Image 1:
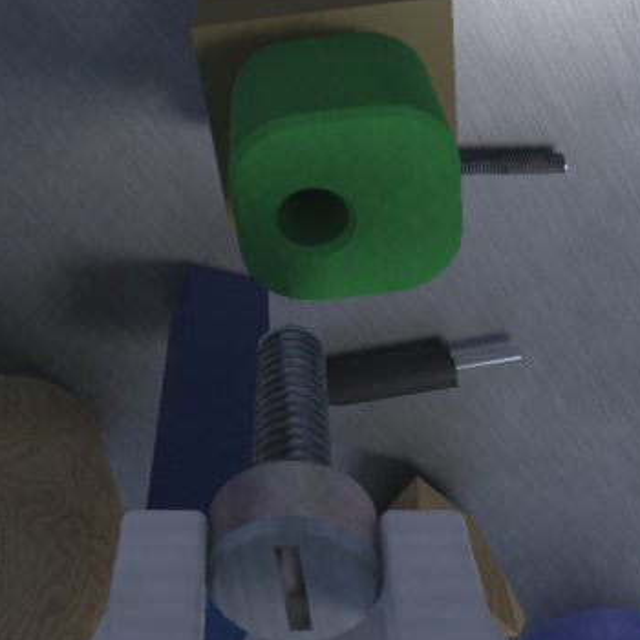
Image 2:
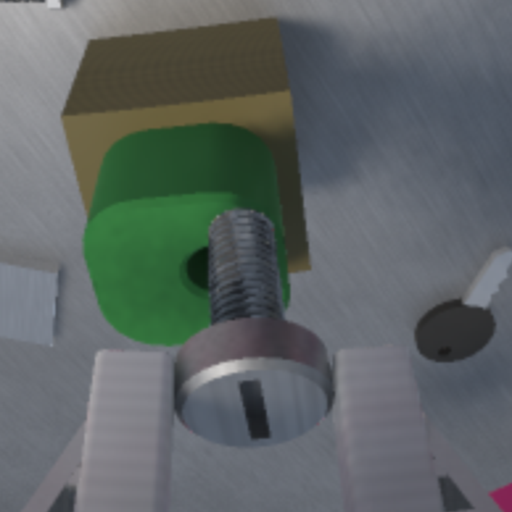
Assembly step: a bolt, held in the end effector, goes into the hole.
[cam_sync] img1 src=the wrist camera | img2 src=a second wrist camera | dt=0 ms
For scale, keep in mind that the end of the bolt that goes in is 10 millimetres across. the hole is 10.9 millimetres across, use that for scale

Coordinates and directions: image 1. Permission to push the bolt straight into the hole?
Not yet. Tilt the bolt's back end 5 deg to the far side, pivoting on its tip. Move the bolt 5 mm right and 16 mm to the near side. Then push it straight in.
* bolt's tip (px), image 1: (290,349)
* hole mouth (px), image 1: (312,223)
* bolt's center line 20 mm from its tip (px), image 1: (292,473)
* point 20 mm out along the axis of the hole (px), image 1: (323,330)
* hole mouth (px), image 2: (218,273)
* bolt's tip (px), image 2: (240,231)
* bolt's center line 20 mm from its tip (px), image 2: (248,330)
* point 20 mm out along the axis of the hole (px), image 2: (217,356)
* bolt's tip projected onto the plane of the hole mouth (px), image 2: (239,198)
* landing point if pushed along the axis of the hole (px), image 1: (288,304)
